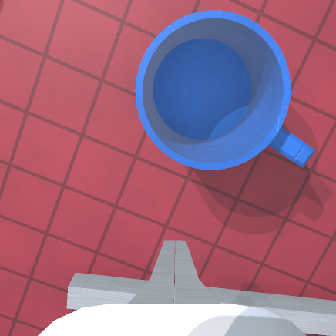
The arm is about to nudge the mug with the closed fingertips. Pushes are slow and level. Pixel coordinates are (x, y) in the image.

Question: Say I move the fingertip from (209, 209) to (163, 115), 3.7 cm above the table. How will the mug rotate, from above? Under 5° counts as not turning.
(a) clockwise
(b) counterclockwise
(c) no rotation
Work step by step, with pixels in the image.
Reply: In the image, it goes mostly up.
The center of mass is at (214, 97).
The push's line passes left of the center of mass.
Pushing up, left of the center of mass, turns it clockwise.
Answer: a
